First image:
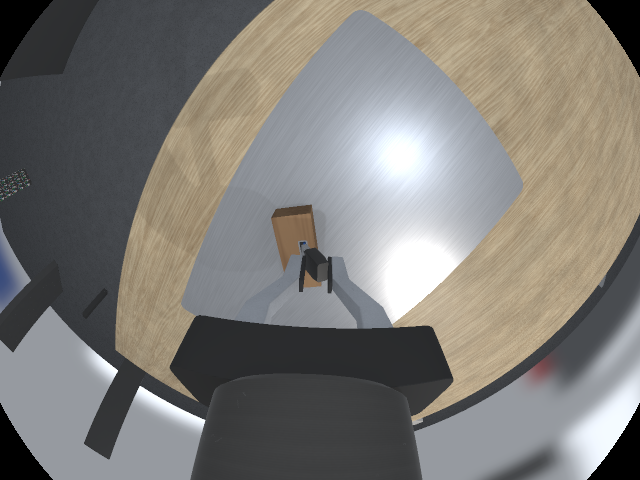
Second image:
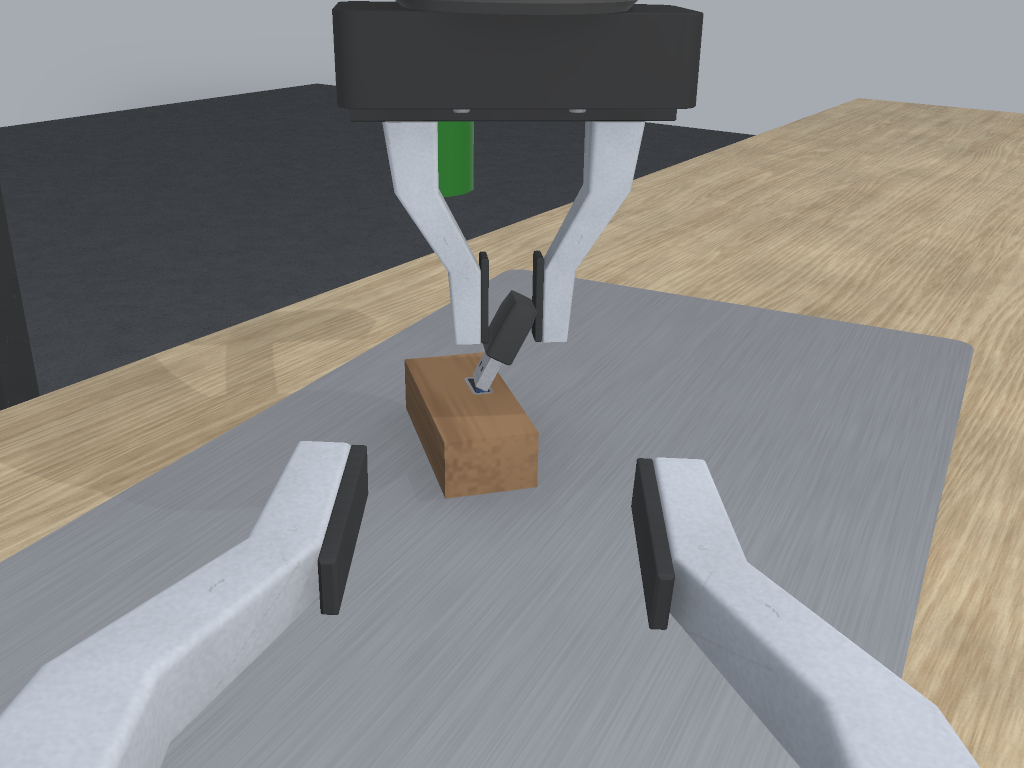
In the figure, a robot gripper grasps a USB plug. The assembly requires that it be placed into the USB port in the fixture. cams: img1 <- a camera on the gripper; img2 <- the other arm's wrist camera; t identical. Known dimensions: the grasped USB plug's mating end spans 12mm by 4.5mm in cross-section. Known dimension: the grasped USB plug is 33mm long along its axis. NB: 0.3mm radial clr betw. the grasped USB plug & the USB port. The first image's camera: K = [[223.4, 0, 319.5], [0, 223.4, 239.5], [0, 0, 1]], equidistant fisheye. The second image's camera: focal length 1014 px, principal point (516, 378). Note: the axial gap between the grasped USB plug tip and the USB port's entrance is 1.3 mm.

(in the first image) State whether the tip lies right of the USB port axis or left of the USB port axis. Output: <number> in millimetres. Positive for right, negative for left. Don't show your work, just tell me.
0.3
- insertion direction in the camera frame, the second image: [-0.02, 0.92, 0.40]
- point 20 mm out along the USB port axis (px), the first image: (301, 263)
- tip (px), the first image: (303, 251)
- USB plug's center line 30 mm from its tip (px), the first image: (321, 270)
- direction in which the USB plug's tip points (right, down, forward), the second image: [-0.46, 0.85, 0.26]
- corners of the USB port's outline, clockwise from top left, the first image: (299, 242), (305, 241), (308, 255), (301, 255)
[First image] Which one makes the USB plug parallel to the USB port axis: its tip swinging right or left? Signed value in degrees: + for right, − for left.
26.7
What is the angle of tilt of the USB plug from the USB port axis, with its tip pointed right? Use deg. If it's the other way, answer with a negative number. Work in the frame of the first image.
-26.7
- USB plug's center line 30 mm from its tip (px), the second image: (520, 306)
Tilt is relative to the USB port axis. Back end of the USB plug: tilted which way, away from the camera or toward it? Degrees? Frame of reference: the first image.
Toward the camera, 6.2°
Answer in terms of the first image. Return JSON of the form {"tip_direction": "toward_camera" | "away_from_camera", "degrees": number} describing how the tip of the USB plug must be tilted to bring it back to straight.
{"tip_direction": "toward_camera", "degrees": 6.2}
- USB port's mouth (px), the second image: (478, 385)
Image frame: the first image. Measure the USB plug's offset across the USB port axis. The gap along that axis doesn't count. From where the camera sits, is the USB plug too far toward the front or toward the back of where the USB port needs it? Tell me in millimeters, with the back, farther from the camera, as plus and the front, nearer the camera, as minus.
+1.3 mm
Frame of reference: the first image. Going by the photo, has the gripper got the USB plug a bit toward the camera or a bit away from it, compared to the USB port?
A bit away from the camera, 1.3 mm.
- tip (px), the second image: (479, 383)
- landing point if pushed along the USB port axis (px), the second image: (479, 386)
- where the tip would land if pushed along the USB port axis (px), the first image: (304, 250)
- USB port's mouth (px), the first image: (303, 248)
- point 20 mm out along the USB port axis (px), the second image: (478, 330)
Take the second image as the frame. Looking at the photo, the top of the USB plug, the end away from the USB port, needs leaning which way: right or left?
left
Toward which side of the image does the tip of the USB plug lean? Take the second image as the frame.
Left
